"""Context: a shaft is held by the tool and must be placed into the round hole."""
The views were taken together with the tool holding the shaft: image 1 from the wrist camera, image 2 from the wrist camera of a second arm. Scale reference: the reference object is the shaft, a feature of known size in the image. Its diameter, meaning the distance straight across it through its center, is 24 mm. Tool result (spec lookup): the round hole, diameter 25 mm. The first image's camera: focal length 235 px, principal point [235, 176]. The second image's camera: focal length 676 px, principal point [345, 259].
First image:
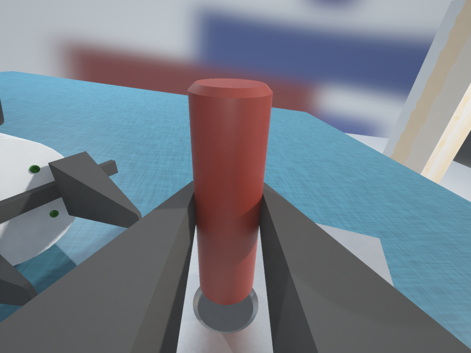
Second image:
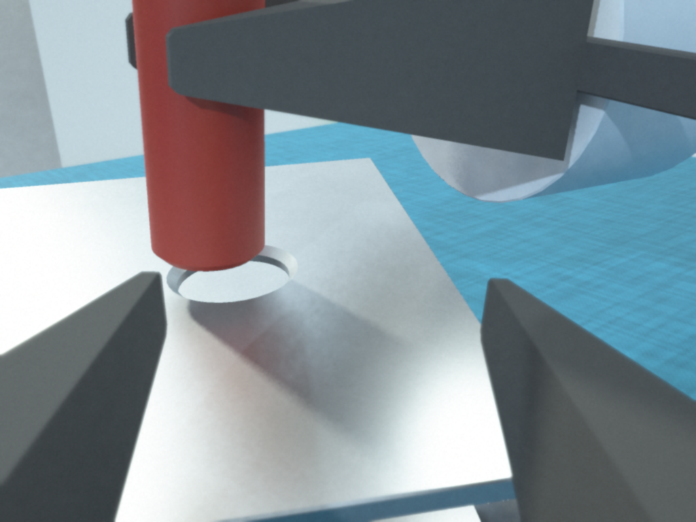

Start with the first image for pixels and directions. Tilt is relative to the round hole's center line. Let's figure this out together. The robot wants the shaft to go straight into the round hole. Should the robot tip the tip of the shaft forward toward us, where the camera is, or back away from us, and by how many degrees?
Forward toward us, 5 degrees.
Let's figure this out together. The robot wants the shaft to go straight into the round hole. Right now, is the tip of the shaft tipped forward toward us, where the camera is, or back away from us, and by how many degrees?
Back away from us, 5 degrees.
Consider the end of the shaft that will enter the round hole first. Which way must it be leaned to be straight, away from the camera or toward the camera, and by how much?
Toward the camera, 5°
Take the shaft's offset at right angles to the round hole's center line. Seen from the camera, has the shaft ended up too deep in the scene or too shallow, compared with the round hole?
Too deep
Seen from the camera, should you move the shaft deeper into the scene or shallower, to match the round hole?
Shallower
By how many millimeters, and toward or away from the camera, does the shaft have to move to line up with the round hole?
4.7 mm toward the camera.
